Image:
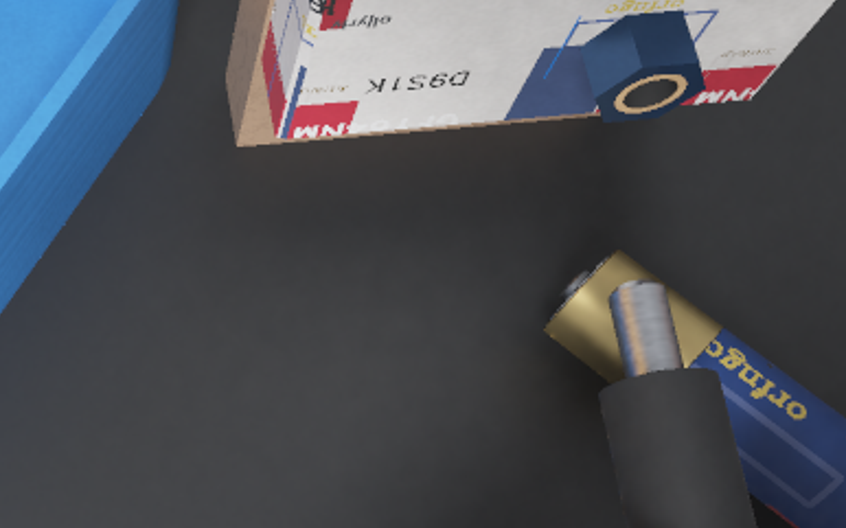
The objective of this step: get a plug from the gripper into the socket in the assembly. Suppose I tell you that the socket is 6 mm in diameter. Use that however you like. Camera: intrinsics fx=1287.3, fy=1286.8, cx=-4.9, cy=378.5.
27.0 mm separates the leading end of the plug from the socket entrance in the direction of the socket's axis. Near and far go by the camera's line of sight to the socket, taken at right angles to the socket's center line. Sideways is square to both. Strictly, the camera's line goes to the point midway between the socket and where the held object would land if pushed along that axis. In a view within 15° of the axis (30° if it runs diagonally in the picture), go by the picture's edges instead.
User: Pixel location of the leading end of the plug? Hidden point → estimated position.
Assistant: (634, 286)
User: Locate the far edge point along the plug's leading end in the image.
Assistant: (636, 291)
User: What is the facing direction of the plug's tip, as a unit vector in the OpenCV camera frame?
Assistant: [-0.06, -0.95, 0.32]
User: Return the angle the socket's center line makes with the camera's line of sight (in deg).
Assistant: 62
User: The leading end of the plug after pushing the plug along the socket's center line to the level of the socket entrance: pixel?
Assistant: (573, 72)
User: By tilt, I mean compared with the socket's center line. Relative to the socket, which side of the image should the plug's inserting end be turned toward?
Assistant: Left
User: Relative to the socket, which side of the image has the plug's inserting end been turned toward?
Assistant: Right
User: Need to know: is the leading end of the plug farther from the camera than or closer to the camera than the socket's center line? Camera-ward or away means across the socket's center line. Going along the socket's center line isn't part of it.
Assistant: closer
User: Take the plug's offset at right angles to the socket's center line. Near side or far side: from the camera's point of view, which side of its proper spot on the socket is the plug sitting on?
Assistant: Near side
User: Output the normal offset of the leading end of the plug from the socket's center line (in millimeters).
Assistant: 12.5
